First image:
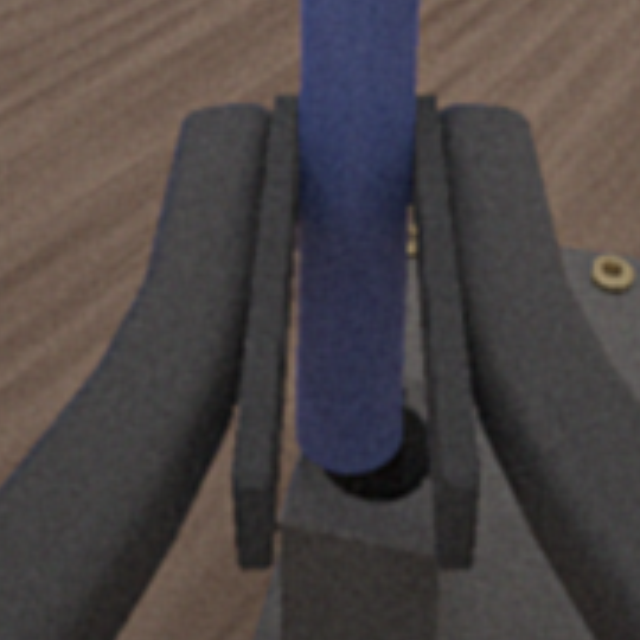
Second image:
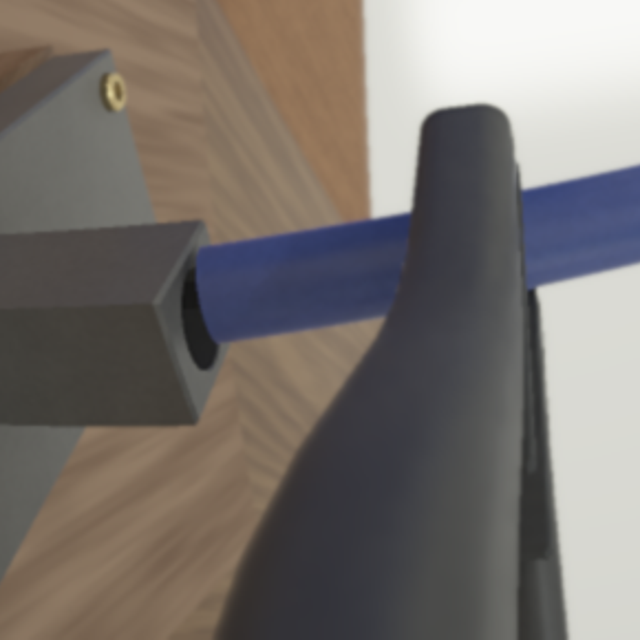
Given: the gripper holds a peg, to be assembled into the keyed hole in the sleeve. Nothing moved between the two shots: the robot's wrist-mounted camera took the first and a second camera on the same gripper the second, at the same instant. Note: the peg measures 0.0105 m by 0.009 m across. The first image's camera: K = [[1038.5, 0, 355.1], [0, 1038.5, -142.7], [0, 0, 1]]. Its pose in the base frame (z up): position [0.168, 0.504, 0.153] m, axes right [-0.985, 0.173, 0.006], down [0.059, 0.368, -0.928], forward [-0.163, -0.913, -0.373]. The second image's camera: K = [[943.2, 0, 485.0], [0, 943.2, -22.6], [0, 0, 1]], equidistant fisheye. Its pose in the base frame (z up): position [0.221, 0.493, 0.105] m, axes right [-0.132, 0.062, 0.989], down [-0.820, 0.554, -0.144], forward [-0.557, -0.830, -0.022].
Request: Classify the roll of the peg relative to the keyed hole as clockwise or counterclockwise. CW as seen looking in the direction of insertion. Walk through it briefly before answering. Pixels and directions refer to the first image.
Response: Across its tip, its midline runs from [295, 427] to [401, 430]
Matched to the keyed hole, that would run from [297, 419] to [400, 438]
So it's rolled about 11° counterclockwise
So: counterclockwise
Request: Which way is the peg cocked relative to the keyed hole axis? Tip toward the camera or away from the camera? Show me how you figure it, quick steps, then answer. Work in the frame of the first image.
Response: Tip at [348, 429]
30 mm back along its center line: [357, 106]
If it were straight, that would be at [349, 135]
The difference has a component of 31.7 px away from the camera
At about 8.04 px/mm, that's 31.7 / 8.04 = 3.9 mm
Its back end leans asin(3.9 / 30) = 7° that way, so its tip points toward the camera
So: toward
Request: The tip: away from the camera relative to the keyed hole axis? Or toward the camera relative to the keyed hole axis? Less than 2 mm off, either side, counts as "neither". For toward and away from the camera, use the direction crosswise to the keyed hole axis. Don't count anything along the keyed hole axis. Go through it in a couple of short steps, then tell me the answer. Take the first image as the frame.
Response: The first image: tip at [348, 429], keyed hole at [377, 447]
The second image: tip at [211, 295], keyed hole at [201, 318]
Let g be the gap along the axis, d the offset away from the first image's camera, and s the offset to the right in the first image
s ≈ -2.5 mm
In the first image it looks 1.3 mm out along the axis: 0.62 g + 0.78 d + 0.02 s = 1.3
In the second image it looks 1.0 mm out along the axis: 0.93 g + 0.27 d + 0.24 s = 1.0
Solving: g = 1.6 mm, d = 0.5 mm
So: neither
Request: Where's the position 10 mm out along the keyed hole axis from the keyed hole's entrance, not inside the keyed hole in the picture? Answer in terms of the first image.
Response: [379, 359]
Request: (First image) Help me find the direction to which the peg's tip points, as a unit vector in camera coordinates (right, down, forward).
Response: [-0.03, 0.97, 0.25]
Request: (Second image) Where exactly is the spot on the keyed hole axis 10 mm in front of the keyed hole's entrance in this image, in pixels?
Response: [306, 310]
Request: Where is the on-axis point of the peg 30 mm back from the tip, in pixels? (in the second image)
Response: [538, 236]
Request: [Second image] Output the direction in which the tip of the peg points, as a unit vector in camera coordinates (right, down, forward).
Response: [-0.98, 0.18, -0.11]
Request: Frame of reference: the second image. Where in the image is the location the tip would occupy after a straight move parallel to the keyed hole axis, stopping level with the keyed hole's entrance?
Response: [194, 296]
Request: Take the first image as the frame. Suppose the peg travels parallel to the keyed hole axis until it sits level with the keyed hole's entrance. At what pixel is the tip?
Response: [348, 442]
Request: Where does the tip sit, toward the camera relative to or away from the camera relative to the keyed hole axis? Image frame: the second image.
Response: toward
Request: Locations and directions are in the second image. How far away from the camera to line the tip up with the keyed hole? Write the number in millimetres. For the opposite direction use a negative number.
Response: 1.4
